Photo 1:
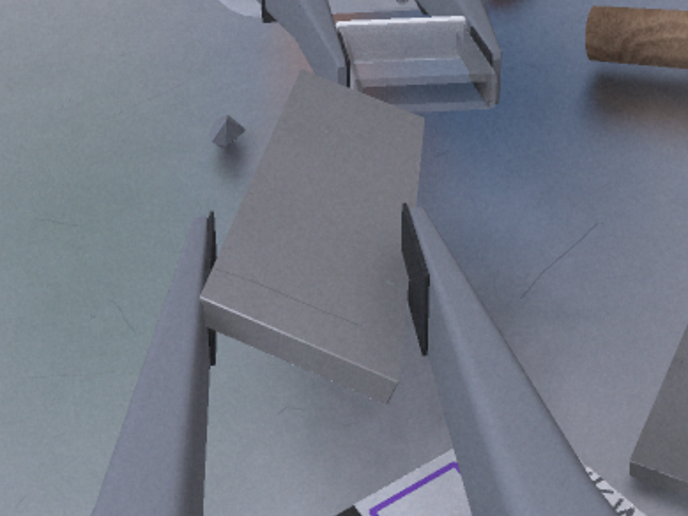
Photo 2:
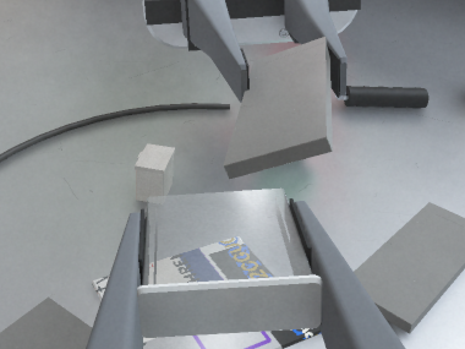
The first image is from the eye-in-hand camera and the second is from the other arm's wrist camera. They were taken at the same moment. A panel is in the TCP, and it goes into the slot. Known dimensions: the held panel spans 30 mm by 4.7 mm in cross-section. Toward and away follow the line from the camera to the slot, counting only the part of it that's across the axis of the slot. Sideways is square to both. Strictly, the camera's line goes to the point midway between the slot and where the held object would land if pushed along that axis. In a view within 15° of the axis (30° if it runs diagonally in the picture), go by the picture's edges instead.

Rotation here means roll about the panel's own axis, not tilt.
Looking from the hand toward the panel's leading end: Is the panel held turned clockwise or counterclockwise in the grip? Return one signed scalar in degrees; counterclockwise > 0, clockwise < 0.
-21
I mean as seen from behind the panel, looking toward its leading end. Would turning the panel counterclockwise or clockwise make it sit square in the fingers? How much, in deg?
21 degrees counterclockwise
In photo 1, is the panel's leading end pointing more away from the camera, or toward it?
Away
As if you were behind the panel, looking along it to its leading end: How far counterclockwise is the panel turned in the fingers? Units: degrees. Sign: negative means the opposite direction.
-21
